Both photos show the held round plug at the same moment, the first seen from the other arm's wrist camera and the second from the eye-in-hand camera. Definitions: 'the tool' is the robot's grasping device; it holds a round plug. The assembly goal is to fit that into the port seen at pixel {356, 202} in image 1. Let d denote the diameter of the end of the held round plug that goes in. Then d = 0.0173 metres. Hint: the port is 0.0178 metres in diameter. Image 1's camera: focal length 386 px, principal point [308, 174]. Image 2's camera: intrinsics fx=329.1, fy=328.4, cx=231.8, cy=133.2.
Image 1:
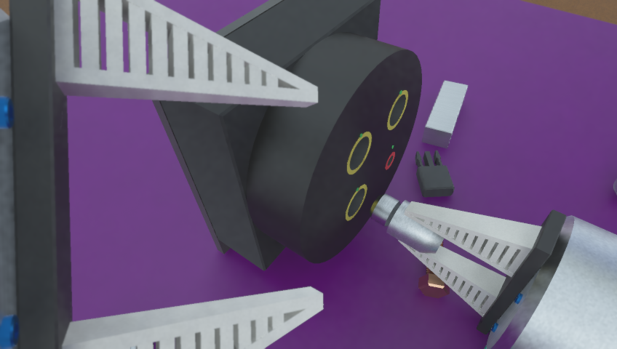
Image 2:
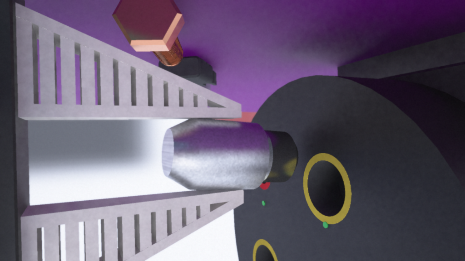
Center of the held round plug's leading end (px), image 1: [375, 204]
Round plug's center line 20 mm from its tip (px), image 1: [405, 221]
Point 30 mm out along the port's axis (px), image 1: [405, 228]
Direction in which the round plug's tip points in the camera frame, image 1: [-0.80, -0.47, 0.37]
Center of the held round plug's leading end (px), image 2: [287, 157]
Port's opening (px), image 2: [325, 188]
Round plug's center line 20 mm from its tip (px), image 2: [235, 155]
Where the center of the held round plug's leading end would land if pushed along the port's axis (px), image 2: [301, 156]
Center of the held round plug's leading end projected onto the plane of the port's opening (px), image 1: [366, 199]
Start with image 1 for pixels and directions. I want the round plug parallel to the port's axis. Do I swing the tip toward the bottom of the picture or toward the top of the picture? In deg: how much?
3° down
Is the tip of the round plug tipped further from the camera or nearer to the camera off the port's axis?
Nearer
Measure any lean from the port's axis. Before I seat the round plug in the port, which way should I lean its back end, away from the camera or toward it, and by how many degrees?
Toward the camera, by 4 degrees.
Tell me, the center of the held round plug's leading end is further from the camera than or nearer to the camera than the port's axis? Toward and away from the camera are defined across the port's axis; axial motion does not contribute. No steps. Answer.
Further
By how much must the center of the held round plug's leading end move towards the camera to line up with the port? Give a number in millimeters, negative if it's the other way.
14.5
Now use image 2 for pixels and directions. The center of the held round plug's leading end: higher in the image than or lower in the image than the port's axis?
Higher
